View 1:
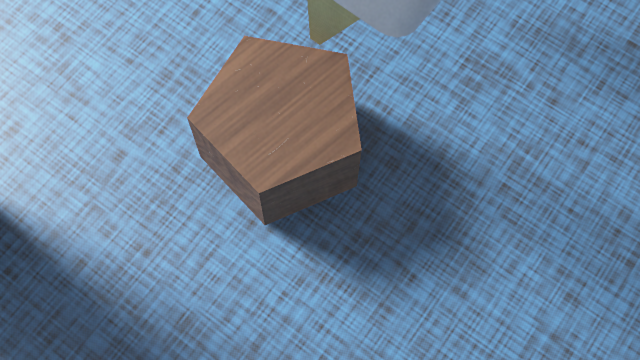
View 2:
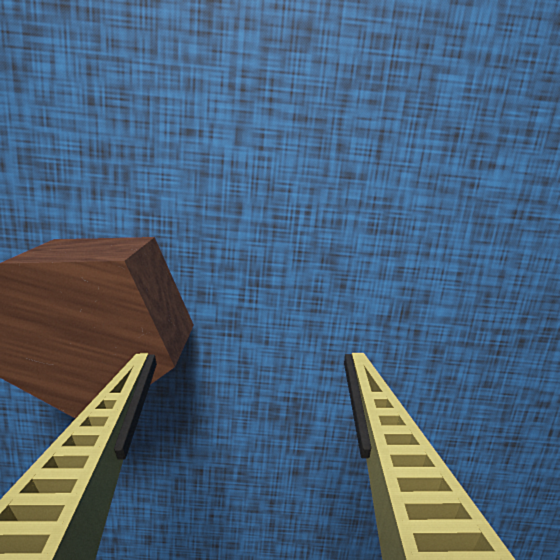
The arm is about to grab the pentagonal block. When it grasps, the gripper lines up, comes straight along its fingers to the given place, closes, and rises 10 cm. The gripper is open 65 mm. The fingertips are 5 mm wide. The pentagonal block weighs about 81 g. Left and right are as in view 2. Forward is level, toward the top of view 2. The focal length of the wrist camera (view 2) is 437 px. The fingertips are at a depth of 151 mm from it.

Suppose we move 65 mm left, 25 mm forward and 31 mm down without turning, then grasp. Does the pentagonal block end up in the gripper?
Yes.
